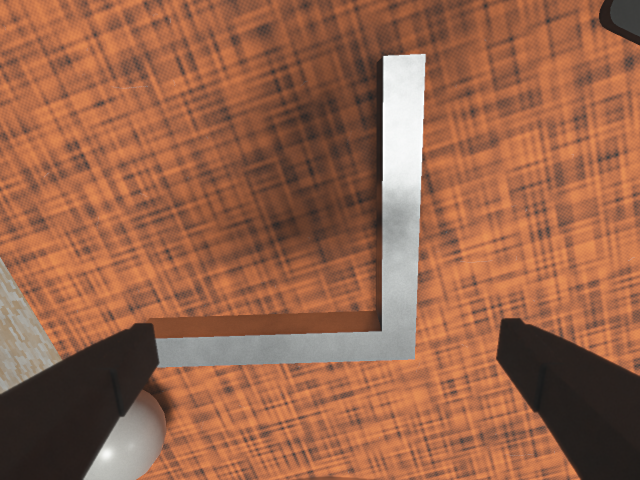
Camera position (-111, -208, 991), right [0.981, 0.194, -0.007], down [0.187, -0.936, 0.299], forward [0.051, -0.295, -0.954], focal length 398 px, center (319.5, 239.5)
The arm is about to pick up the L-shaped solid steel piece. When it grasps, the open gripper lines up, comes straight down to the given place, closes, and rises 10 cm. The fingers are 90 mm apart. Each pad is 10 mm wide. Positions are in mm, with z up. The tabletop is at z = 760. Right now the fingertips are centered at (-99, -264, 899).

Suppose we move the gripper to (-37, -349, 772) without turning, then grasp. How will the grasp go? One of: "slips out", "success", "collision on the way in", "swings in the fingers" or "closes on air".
closes on air

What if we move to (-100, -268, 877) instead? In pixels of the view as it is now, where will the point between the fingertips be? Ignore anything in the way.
(320, 314)

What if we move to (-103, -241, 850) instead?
(328, 213)

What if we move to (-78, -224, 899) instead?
(446, 211)

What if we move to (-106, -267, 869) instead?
(303, 295)

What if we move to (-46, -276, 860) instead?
(460, 337)

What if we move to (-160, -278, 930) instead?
(2, 434)

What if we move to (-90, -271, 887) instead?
(352, 343)

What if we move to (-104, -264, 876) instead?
(312, 300)
